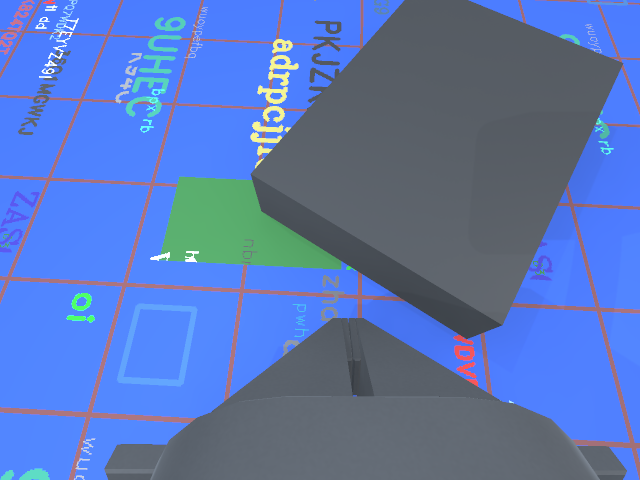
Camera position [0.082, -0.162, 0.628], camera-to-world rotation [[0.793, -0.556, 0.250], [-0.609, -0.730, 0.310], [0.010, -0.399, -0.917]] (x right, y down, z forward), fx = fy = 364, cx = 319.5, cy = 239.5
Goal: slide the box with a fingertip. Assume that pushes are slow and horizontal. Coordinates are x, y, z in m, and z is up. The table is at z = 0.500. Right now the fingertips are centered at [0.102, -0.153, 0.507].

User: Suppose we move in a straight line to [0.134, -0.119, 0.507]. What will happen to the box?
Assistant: It slides, and turns clockwise by about 10° (seen from above).

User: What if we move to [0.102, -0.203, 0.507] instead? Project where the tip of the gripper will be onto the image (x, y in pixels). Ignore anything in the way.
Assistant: [458, 476]
